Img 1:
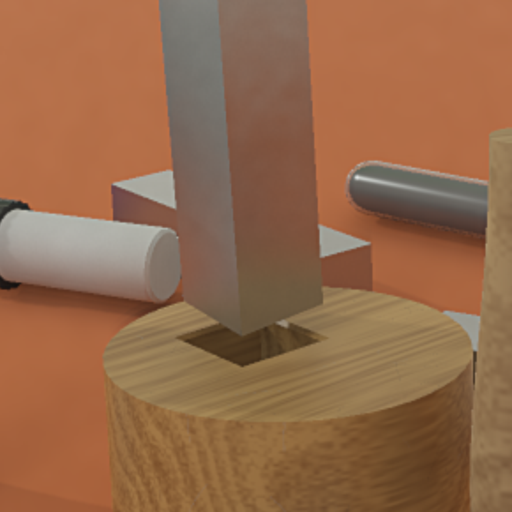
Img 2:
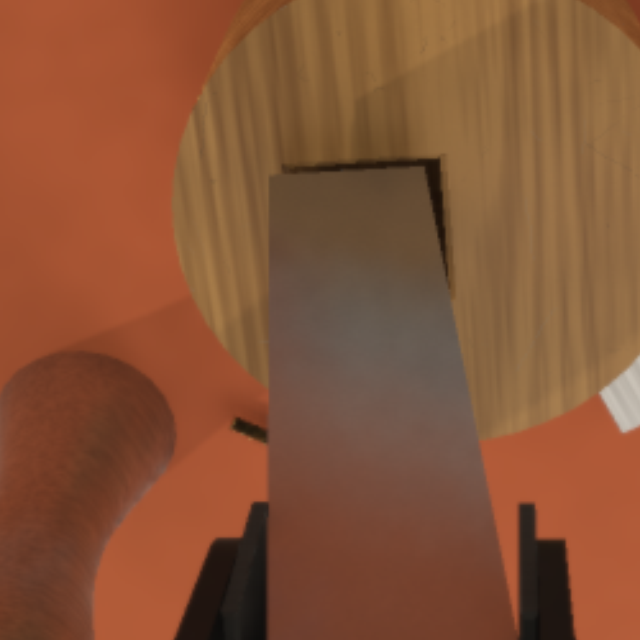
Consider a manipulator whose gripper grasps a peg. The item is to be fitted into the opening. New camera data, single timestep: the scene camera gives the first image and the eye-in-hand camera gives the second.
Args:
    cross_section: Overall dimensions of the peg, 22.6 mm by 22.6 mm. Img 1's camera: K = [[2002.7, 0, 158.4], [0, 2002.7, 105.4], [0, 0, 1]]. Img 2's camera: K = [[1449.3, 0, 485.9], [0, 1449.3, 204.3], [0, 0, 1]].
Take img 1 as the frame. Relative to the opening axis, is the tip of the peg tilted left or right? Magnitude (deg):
right, 1°
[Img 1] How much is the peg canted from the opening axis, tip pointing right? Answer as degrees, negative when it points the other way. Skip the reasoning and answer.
1
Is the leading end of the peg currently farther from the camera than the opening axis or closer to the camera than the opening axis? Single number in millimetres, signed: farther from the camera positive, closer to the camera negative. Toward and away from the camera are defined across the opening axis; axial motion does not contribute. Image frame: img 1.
3.7
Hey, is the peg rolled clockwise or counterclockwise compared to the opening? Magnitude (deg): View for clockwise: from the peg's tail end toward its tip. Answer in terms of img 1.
clockwise, 3°
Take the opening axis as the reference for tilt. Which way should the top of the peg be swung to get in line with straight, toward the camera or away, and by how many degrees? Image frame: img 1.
Away from the camera, 7°
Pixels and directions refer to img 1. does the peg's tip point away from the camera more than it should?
yes
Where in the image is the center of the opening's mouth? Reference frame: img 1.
(251, 337)
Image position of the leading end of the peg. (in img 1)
(252, 302)
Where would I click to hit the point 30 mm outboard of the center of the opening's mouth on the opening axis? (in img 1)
(245, 210)
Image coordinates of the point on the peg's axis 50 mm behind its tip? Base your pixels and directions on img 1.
(238, 96)
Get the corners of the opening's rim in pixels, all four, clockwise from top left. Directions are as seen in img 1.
(180, 337), (259, 312), (323, 338), (243, 364)
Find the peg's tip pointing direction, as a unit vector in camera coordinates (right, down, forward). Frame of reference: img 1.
[0.08, 0.93, 0.37]
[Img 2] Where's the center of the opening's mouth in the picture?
(370, 233)
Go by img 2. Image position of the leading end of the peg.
(350, 237)
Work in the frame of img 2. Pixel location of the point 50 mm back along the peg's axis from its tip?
(370, 446)
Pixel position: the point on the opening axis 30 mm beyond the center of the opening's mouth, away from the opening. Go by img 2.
(362, 326)
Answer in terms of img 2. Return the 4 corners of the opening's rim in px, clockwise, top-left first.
(288, 169), (440, 160), (449, 294), (304, 303)
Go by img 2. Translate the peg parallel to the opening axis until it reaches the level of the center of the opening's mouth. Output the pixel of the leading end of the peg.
(352, 218)
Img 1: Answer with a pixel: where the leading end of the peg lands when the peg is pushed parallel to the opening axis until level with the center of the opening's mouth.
(254, 331)
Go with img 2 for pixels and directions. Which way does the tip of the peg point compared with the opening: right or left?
Left
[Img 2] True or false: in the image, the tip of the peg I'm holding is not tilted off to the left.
False
